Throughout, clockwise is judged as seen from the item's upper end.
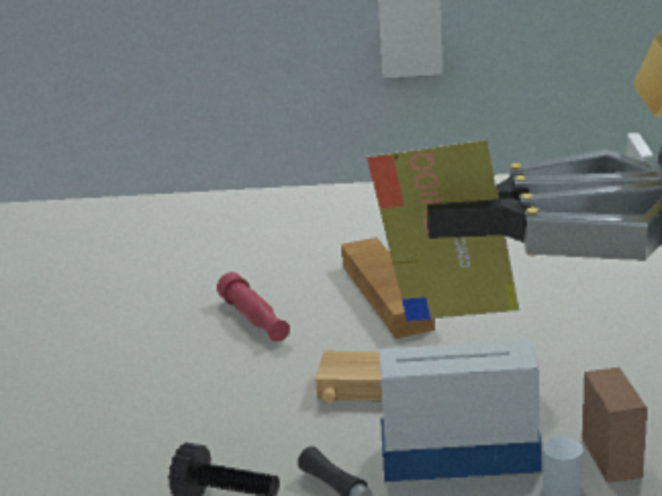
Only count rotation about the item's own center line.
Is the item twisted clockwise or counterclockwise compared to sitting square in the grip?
Clockwise
